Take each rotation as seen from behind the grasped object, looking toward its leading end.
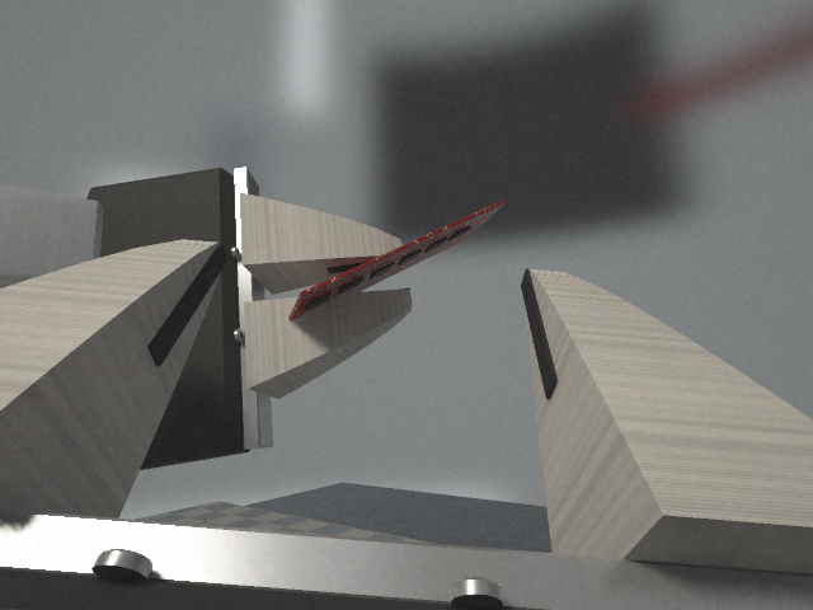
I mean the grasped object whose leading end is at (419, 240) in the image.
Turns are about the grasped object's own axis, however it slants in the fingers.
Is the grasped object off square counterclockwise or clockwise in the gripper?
clockwise
